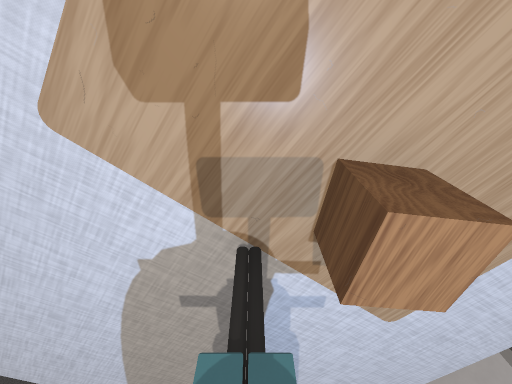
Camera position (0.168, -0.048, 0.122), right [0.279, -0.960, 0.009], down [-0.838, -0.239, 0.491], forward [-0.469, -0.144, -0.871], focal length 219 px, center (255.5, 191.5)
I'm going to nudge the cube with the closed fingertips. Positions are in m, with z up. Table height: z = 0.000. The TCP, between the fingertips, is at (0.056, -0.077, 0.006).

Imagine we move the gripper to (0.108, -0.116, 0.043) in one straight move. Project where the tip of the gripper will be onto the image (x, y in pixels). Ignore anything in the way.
(354, 248)

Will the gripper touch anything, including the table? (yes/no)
yes
